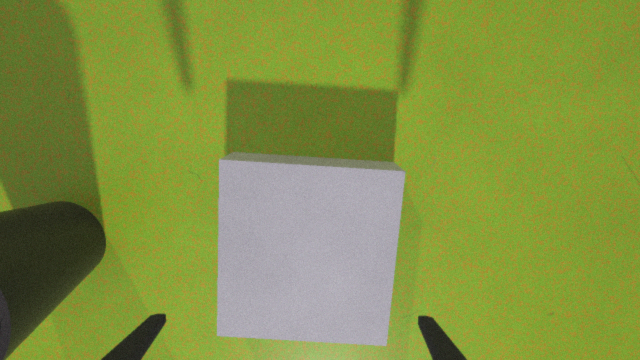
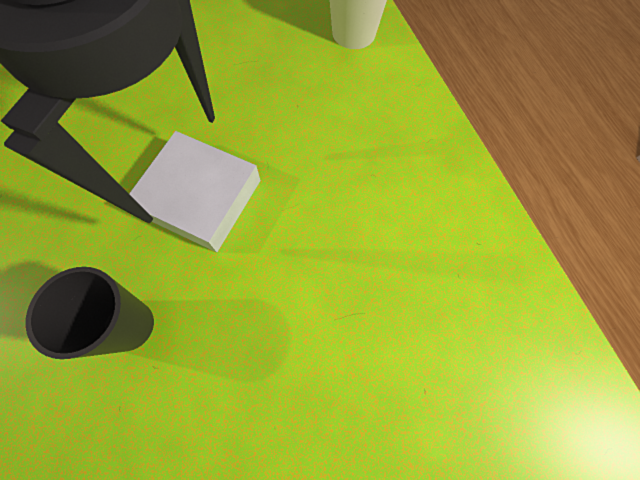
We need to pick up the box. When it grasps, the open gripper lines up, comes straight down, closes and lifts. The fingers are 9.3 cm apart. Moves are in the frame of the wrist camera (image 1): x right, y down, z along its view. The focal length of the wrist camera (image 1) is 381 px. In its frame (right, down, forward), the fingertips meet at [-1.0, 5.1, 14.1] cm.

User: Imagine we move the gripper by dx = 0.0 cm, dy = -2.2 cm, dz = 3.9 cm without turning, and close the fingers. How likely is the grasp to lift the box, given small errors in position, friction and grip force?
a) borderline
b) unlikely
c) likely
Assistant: a

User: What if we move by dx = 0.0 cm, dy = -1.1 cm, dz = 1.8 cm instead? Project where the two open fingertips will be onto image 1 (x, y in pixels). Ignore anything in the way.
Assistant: [183, 276] and [406, 277]

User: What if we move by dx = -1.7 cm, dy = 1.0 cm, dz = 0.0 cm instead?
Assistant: [118, 345] and [370, 347]
